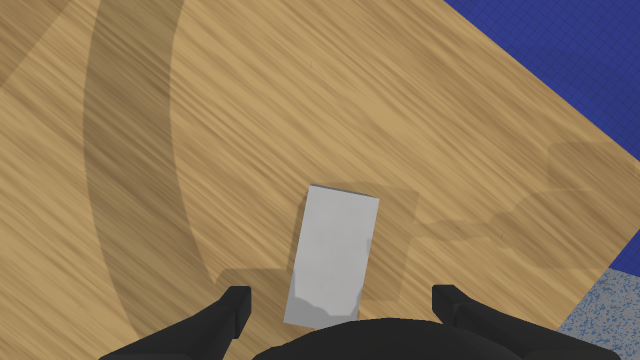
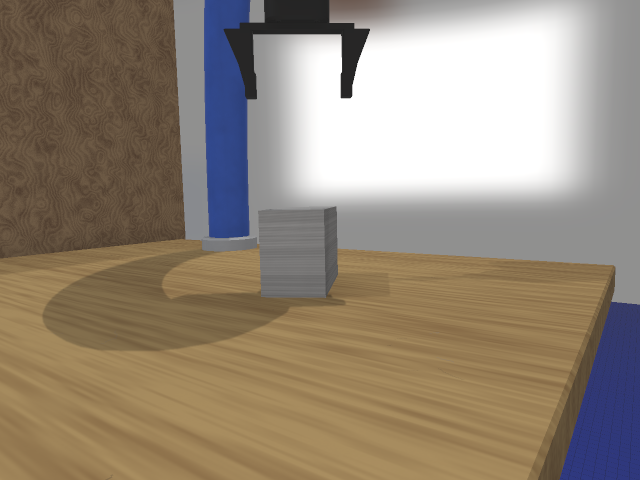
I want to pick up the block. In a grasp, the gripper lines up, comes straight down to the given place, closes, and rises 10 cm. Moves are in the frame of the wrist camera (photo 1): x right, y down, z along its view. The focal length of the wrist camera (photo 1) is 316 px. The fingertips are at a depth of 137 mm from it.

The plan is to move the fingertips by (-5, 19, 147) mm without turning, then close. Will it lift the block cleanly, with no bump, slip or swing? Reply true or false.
true

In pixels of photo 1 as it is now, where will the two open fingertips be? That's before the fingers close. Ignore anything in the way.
(280, 259) and (367, 258)

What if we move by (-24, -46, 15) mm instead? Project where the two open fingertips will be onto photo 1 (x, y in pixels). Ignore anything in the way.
(207, 191) and (370, 190)

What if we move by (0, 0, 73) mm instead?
(275, 258) and (392, 257)

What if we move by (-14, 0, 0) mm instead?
(219, 299) and (399, 298)

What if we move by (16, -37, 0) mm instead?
(287, 215) and (467, 214)

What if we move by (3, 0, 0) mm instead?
(258, 299) and (438, 298)

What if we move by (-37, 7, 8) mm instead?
(174, 307) and (344, 306)

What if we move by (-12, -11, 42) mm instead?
(247, 252) and (384, 251)

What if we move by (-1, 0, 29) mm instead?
(261, 278) and (409, 277)
